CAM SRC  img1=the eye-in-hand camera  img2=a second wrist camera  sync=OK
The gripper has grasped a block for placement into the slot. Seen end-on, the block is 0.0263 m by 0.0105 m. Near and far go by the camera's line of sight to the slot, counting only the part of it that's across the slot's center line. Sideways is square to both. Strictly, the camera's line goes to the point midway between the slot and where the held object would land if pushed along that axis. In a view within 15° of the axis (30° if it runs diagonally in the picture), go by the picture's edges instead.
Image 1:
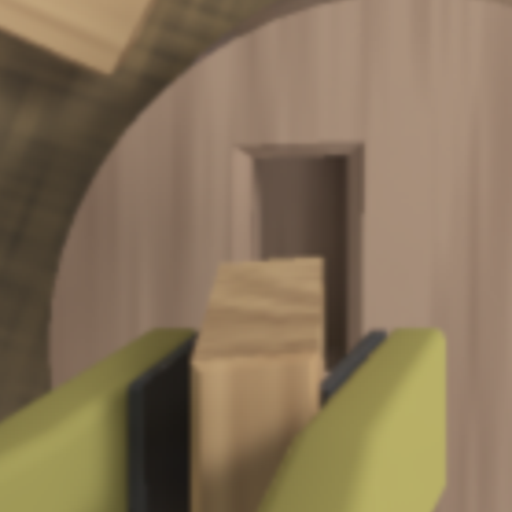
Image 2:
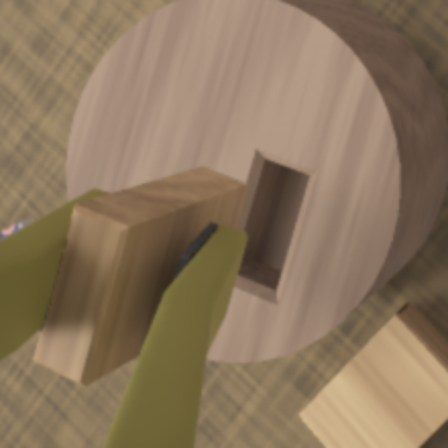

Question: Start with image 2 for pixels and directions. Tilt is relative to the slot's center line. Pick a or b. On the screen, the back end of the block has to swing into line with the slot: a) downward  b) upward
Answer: a

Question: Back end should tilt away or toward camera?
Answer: toward

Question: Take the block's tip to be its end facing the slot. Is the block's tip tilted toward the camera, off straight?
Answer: Yes.

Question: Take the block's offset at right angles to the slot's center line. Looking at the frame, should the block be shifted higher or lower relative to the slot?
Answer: Lower

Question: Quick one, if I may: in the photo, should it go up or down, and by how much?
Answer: Down, 3.1 mm

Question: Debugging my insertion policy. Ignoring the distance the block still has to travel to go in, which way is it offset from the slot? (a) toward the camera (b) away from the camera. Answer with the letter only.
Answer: a

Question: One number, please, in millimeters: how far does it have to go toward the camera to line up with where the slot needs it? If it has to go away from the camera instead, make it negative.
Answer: -3.7 mm

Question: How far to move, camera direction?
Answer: 3.7 mm away from the camera.
